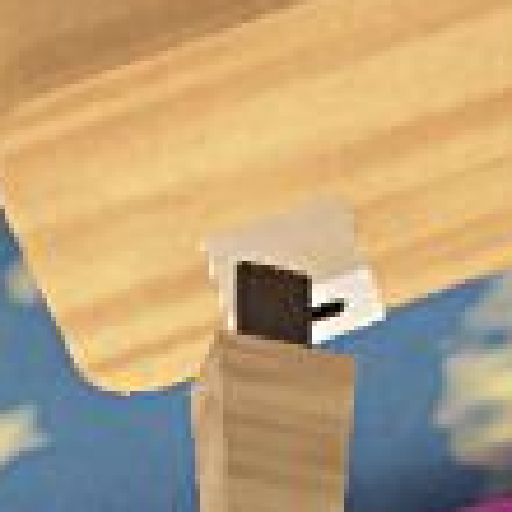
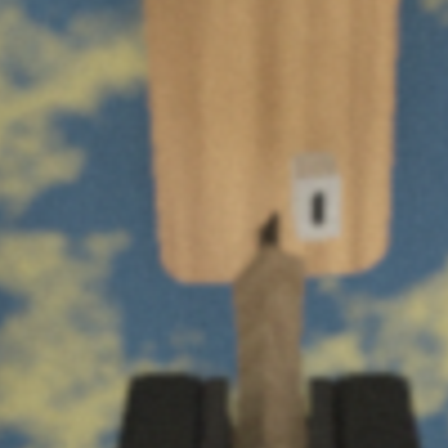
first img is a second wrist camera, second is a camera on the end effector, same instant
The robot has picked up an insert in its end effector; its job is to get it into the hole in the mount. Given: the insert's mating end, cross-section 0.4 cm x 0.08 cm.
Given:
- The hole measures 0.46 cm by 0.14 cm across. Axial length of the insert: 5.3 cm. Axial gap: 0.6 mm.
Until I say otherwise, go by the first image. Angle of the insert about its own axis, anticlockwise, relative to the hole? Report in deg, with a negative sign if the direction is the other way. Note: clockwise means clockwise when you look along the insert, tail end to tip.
-30.0

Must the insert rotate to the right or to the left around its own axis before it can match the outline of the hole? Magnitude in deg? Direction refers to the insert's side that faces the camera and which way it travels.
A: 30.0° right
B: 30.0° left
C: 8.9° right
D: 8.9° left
B

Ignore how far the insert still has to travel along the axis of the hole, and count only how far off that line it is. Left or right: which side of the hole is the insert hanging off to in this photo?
left

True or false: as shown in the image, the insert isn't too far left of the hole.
False

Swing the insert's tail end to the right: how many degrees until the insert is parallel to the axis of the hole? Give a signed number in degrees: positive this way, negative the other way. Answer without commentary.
14.2

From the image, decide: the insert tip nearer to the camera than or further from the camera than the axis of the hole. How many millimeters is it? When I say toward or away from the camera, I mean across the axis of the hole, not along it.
nearer, 5 mm

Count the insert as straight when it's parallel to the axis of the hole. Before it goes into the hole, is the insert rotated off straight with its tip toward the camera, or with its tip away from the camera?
It's rotated with its tip away from the camera.

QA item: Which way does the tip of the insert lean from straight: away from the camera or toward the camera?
The tip leans 5.9° away from the camera.
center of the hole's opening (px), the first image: [306, 317]
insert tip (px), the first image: [273, 271]
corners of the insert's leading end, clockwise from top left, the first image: [238, 258], [312, 274], [307, 284], [234, 269]
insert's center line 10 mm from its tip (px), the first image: [273, 425]
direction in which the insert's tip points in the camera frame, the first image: [0.00, -0.75, 0.67]
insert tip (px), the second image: [269, 221]
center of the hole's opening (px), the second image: [318, 208]
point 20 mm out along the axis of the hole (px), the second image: [345, 322]
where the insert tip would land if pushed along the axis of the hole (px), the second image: [268, 218]
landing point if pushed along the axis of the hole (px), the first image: [270, 262]

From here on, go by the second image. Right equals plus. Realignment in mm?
6 mm

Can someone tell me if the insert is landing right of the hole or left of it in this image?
It's landing left of it.

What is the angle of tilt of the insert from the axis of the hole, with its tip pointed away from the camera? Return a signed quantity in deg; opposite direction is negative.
-13.1

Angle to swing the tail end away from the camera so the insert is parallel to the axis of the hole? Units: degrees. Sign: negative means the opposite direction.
-13.1
